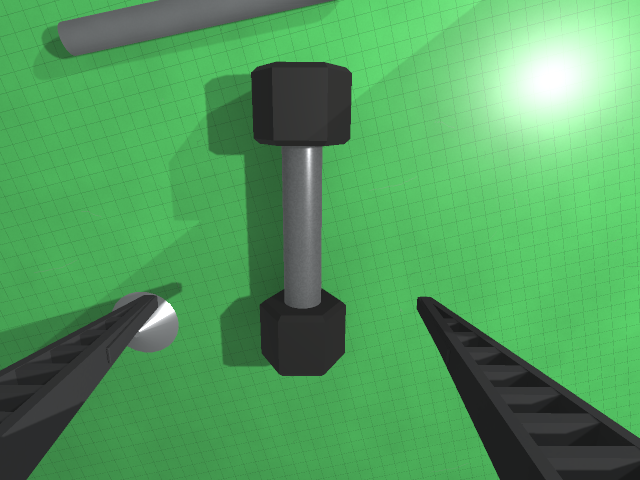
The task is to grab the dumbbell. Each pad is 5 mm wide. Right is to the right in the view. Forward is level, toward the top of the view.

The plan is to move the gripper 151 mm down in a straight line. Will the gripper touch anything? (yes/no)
yes
